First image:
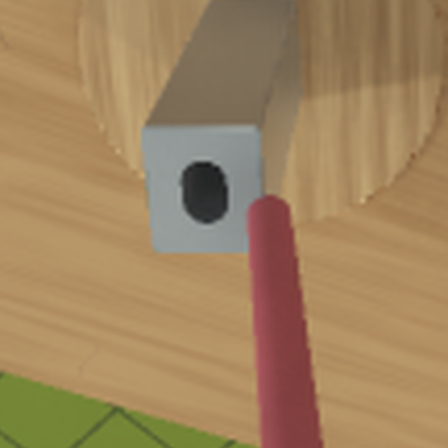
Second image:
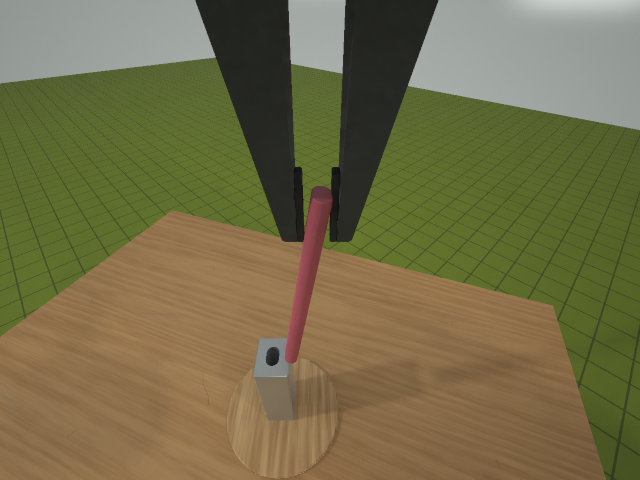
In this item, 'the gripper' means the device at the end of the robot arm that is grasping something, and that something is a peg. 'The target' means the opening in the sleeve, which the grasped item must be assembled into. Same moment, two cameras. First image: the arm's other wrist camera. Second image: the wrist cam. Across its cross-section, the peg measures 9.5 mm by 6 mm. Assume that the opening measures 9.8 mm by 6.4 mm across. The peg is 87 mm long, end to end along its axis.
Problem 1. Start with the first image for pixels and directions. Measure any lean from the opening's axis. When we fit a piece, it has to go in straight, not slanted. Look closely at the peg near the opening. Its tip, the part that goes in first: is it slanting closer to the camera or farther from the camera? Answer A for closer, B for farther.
B

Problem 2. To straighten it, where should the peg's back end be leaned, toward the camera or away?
It should be leaned away from the camera.

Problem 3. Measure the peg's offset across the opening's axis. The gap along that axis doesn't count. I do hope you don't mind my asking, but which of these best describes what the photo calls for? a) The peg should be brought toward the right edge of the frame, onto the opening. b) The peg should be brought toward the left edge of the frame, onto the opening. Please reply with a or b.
b

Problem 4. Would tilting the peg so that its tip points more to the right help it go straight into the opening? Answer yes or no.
yes

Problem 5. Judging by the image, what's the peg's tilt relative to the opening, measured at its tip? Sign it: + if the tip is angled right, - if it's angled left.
-8.3°

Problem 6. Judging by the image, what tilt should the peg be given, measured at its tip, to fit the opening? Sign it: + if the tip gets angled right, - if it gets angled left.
8.3°
